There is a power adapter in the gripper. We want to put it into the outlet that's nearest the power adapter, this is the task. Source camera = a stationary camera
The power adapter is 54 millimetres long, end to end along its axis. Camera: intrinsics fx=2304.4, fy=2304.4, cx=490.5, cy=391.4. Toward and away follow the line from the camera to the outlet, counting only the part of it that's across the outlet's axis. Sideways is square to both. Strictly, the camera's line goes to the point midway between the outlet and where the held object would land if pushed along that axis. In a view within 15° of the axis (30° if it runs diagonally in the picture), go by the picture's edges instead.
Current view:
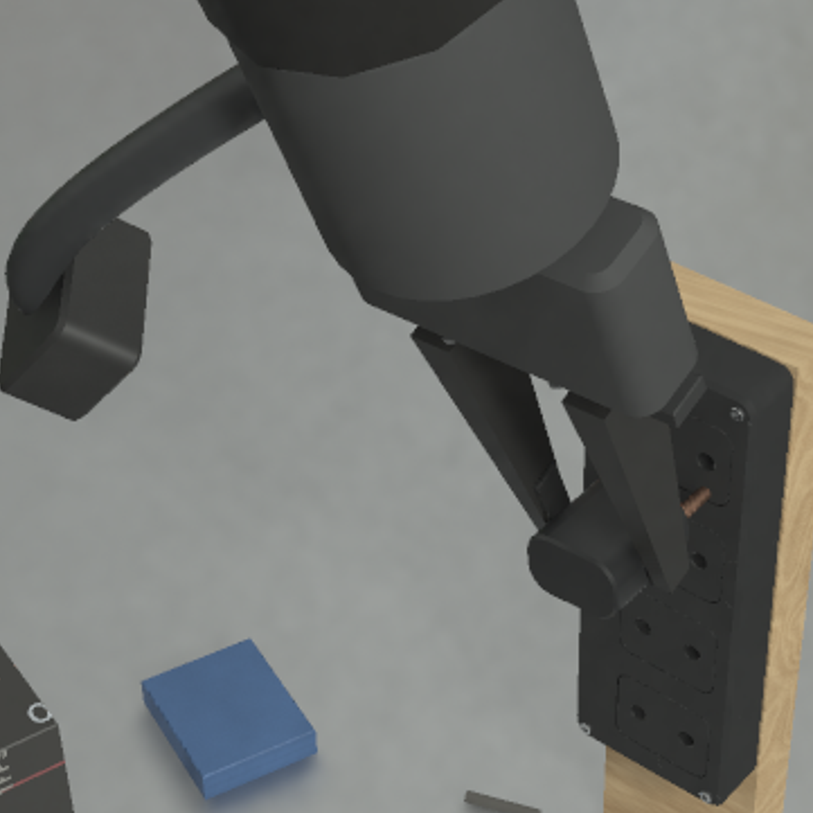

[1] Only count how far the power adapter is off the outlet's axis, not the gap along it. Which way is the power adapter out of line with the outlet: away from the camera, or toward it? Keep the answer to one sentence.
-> It is out of line away from the camera.
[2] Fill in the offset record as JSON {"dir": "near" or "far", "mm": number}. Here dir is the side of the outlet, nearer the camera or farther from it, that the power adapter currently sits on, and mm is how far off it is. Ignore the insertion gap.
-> {"dir": "far", "mm": 7}
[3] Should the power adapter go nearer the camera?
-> Yes
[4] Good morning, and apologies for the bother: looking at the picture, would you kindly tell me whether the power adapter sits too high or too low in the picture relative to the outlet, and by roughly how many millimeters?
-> Too low, by 7 mm
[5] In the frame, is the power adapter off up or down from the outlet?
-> down
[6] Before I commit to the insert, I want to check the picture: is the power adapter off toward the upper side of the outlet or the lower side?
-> It's off toward the lower side in the picture.
